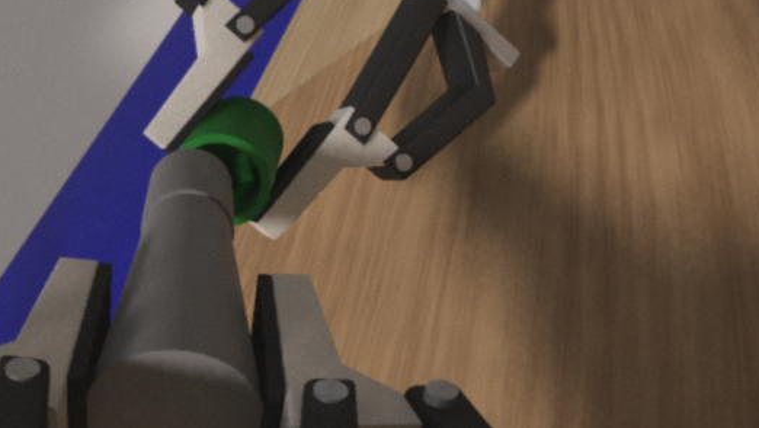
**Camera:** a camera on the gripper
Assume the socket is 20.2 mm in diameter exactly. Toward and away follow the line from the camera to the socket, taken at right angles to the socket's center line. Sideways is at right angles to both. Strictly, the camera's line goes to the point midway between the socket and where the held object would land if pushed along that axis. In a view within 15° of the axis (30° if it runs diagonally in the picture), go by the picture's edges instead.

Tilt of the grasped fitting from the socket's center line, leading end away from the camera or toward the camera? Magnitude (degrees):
away, 6°
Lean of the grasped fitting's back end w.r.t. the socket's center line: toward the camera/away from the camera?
toward
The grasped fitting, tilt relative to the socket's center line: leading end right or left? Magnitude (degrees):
left, 9°
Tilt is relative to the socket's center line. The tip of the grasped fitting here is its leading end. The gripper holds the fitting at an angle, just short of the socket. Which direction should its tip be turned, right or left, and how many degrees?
Right, 9 degrees
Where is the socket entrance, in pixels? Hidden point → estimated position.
x=219, y=182
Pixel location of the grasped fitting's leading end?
x=190, y=185
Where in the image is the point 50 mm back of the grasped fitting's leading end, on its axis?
x=183, y=293
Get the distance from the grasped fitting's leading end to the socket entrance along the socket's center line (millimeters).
8.0 mm
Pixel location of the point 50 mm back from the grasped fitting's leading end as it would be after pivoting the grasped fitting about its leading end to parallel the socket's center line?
x=131, y=297
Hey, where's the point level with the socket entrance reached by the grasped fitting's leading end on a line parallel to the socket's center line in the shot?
x=197, y=172
